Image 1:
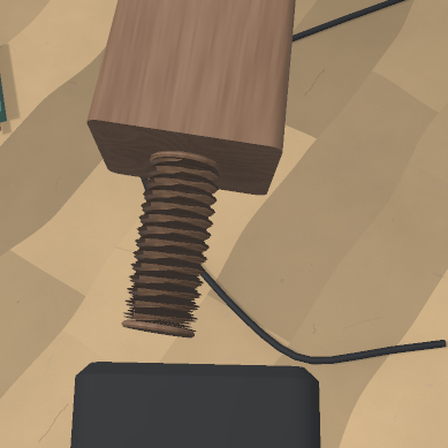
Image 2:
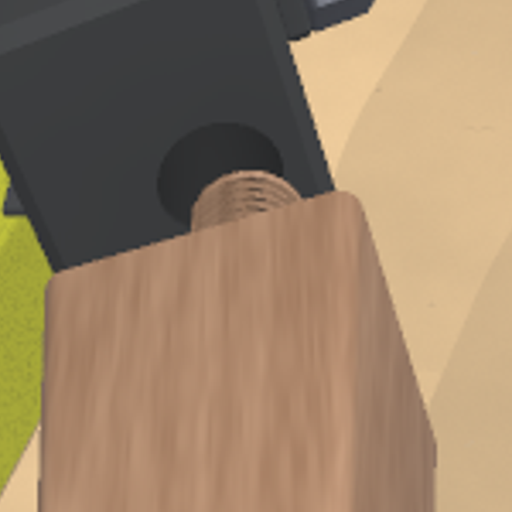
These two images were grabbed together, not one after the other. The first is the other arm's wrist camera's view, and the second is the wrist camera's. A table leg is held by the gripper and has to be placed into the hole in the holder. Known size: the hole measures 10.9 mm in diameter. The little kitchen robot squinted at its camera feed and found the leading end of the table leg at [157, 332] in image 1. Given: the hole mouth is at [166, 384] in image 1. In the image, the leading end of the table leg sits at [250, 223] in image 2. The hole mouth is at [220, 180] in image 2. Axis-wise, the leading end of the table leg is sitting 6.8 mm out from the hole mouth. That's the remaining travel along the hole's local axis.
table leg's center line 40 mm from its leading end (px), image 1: [205, 42]
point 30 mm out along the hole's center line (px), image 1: [173, 166]
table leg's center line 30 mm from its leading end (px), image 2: [244, 423]
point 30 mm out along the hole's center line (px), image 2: [280, 399]
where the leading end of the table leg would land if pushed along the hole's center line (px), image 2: [237, 178]
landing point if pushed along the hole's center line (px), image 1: [155, 384]

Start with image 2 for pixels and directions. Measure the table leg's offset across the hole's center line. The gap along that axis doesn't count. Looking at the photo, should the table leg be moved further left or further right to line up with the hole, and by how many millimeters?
Further left, 1.4 mm

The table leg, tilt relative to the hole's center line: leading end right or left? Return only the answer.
right

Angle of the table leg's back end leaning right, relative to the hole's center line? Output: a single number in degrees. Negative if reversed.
-8

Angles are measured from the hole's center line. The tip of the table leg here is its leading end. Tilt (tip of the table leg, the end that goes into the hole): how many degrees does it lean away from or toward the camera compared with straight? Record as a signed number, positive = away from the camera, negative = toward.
8°

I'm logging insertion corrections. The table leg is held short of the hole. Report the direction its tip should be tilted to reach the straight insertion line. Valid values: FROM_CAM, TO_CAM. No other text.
TO_CAM

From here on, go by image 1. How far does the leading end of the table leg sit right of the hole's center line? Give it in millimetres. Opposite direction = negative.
-1.4

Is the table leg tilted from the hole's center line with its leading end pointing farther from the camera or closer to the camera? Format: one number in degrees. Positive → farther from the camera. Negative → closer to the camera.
+9

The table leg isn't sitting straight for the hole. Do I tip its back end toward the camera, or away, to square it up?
Away
